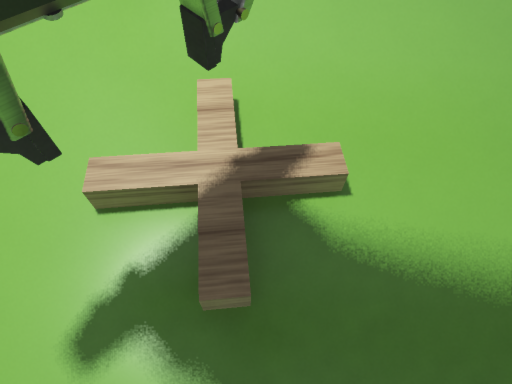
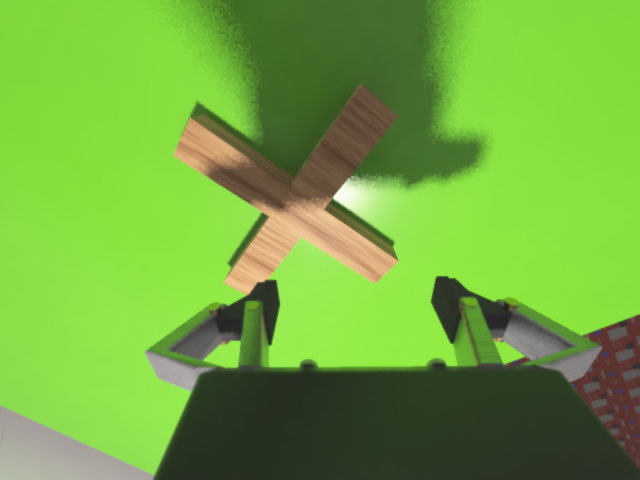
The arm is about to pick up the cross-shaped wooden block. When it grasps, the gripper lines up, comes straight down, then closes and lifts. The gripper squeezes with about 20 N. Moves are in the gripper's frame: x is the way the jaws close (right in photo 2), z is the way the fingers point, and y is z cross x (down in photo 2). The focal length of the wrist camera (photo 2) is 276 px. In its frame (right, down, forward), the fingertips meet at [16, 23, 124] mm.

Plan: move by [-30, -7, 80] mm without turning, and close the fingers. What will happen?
It's held firmly, and lifts cleanly.

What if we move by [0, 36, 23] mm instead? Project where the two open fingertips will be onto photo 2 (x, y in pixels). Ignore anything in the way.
[291, 314] and [409, 312]

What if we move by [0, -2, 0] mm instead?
[278, 288] and [433, 285]
